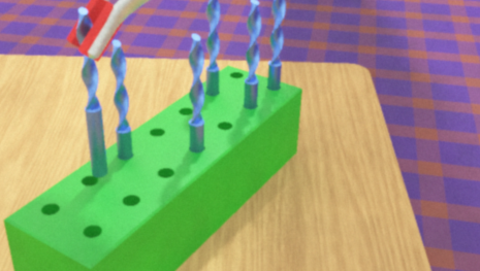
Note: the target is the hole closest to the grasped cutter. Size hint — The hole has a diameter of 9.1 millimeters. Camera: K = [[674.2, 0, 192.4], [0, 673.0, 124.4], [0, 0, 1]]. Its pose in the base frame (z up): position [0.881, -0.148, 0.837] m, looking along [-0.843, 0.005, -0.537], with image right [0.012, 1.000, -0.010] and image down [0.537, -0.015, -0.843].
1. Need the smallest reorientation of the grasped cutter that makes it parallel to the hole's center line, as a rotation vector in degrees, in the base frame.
[0, 0, 0]
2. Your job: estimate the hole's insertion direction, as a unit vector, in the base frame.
[0.00, 0.00, -1.00]
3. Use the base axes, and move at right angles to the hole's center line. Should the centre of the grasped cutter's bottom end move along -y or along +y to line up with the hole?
-y
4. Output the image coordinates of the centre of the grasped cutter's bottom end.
(100, 173)
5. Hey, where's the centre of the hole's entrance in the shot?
(89, 180)
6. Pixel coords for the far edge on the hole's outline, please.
(89, 175)
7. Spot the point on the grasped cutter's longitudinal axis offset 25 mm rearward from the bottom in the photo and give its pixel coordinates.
(95, 132)
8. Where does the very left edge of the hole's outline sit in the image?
(81, 181)
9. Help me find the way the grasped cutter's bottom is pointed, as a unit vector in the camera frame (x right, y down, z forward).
[0.01, 0.85, 0.53]
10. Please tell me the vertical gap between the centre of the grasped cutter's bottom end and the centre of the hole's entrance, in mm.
3.7
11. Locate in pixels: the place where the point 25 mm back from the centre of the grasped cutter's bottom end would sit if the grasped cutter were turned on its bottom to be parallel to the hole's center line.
(95, 132)
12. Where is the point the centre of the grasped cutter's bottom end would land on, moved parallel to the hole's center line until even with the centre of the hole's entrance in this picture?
(100, 179)
